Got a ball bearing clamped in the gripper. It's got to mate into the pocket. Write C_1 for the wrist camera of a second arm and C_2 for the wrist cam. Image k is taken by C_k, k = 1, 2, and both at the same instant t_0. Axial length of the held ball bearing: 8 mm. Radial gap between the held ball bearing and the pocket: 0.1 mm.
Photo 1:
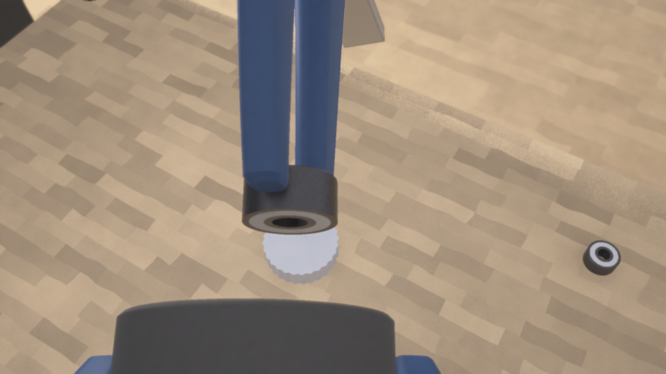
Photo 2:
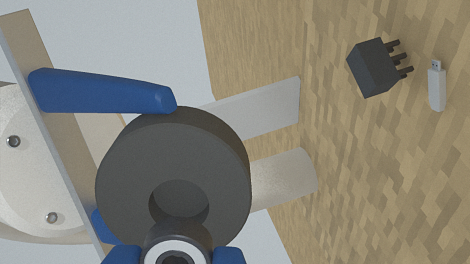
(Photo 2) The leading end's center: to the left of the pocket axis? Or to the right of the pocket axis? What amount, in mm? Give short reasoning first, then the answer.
Leading end at (179, 246), pocket at (178, 206)
Gap along the axis ≈ 17.0 mm
Pushed straight in, it lands at (186, 209)
Its miss has a component of 8.0 px to the right
Scale that way ≈ 3.55 px/mm
Offset = 8.0 / 3.55 = 2.3 mm
So: Right, 2.3 mm
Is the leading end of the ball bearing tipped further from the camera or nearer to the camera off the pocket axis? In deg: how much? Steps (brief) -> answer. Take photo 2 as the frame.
If it were straight, the ball bearing would be seen about 36° from end-on
It's seen about 36° from end-on
Its back end leans 36 - 36 = 0°
So: 0°
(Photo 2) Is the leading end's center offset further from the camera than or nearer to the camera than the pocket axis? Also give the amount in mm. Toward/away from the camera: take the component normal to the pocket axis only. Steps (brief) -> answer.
Photo 2: leading end at (179, 246), pocket at (178, 206)
Photo 1: leading end at (290, 222), pocket at (277, 319)
Let g be the gap along the axis, d the offset away from photo 2's camera, and s the offset to the right in photo 2
s ≈ 2.2 mm
In photo 2 it looks 9.3 mm out along the axis: 0.52 g + 0.85 d - 0.01 s = 9.3
In photo 1 it looks 16.7 mm out along the axis: 0.99 g + 0.07 d - 0.1 s = 16.7
Solving: g = 17.1 mm, d = 0.5 mm
So: Further, 0.5 mm
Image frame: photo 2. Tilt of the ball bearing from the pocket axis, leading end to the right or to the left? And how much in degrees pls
0°
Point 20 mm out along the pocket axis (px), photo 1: (281, 203)
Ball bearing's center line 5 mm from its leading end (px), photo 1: (290, 195)
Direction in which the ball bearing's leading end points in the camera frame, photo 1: [0.00, 0.94, -0.33]
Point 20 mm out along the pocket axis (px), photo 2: (168, 250)
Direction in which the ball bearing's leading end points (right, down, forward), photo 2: [0.00, -0.36, 0.93]
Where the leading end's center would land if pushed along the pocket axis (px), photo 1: (287, 320)
